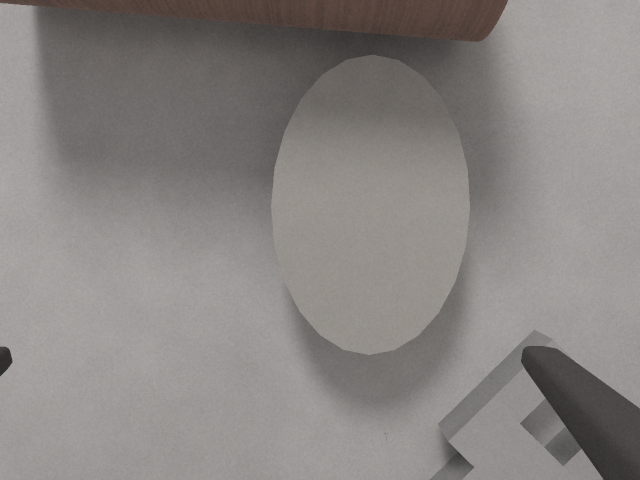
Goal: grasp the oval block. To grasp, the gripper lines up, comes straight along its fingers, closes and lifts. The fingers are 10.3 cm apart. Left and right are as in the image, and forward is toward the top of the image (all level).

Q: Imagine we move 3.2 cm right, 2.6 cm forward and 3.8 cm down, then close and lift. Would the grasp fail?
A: No.

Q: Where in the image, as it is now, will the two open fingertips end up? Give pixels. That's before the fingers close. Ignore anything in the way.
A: (214, 222) and (573, 223)

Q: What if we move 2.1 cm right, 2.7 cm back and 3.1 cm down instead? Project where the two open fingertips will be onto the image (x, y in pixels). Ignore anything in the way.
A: (170, 417) and (543, 416)
